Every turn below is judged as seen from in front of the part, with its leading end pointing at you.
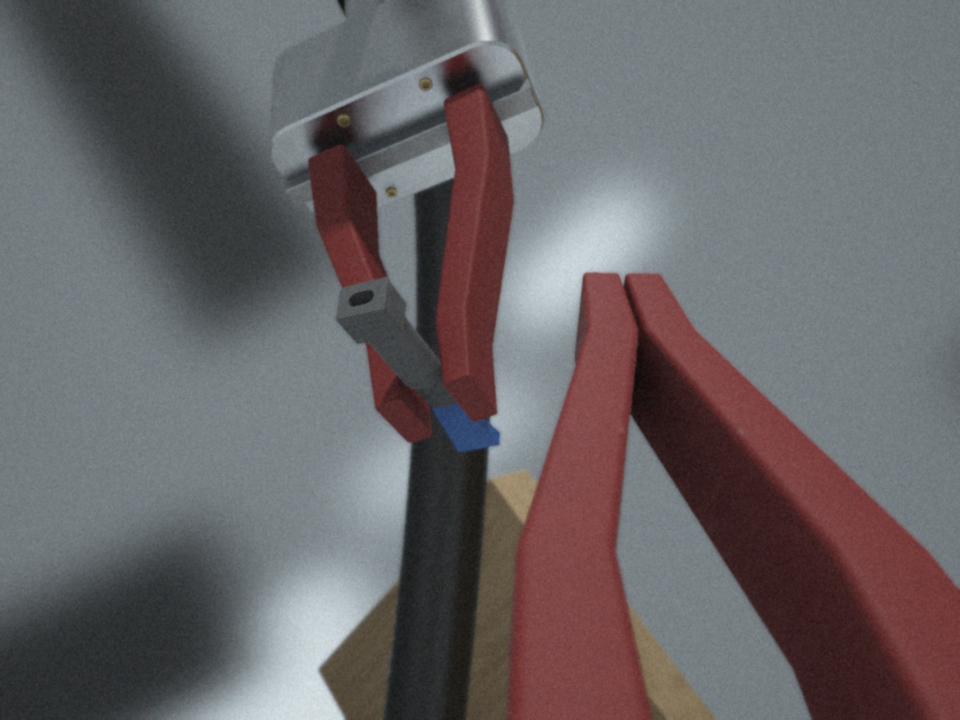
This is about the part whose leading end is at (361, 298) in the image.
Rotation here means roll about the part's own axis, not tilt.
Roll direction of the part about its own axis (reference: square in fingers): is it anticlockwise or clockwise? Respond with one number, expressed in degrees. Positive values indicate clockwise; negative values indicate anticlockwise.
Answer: 9.7
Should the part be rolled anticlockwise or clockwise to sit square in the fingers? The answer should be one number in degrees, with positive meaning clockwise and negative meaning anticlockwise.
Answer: -9.7
